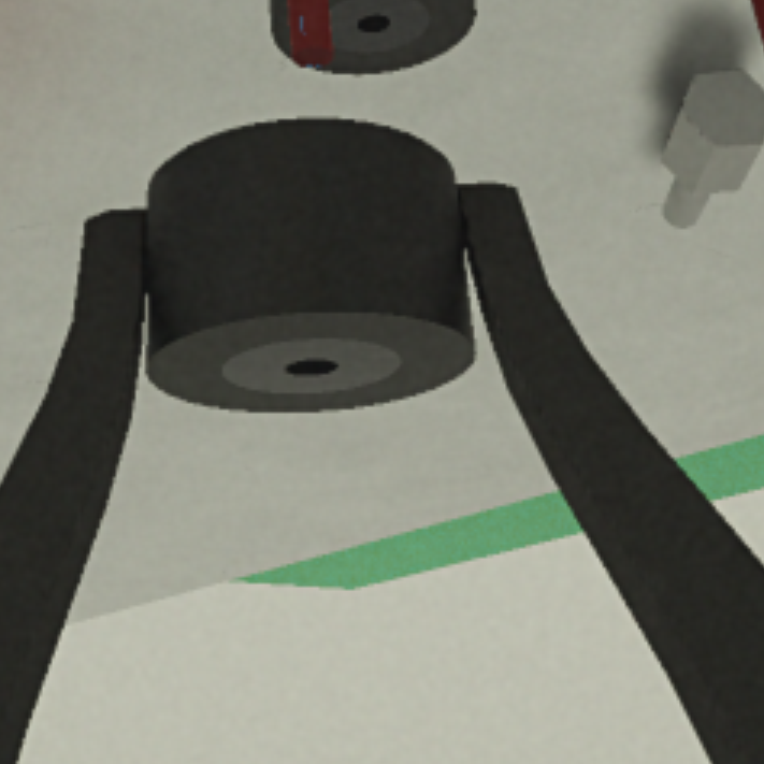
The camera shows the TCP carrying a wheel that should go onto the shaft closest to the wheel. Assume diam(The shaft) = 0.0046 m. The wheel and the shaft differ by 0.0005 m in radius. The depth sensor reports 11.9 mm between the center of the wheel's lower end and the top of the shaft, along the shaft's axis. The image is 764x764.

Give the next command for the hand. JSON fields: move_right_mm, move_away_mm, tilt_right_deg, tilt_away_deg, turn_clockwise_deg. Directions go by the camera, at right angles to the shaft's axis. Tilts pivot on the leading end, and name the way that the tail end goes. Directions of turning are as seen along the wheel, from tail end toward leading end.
{"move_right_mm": 2.5, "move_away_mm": -7.3, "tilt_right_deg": 1, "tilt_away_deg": 0, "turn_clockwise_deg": 0}
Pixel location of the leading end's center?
(301, 185)
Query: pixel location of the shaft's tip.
(313, 57)
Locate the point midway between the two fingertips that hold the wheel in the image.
(301, 206)
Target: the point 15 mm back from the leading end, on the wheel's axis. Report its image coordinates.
(308, 315)
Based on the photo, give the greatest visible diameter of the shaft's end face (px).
42
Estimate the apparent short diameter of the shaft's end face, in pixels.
21
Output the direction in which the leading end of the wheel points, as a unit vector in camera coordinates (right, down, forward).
[-0.05, -0.87, 0.49]
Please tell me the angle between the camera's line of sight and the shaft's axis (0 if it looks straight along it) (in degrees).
59.9
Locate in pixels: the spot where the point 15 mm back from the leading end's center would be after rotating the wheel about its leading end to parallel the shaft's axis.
(312, 315)
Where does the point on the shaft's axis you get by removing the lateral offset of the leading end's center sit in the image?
(321, 154)
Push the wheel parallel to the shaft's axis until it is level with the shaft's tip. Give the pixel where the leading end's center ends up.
(293, 91)
